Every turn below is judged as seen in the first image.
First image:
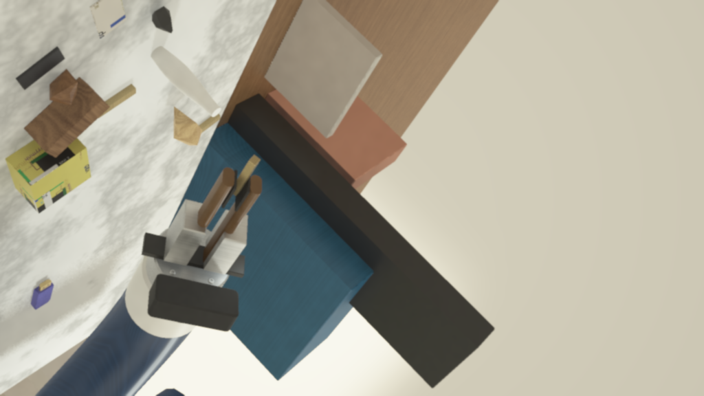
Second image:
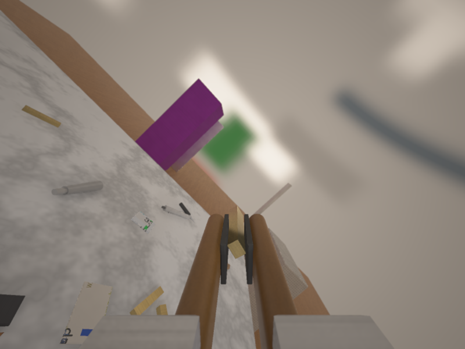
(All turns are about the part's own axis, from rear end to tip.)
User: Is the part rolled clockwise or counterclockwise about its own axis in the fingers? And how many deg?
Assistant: Clockwise, 29 degrees

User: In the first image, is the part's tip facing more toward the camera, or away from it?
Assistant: Toward
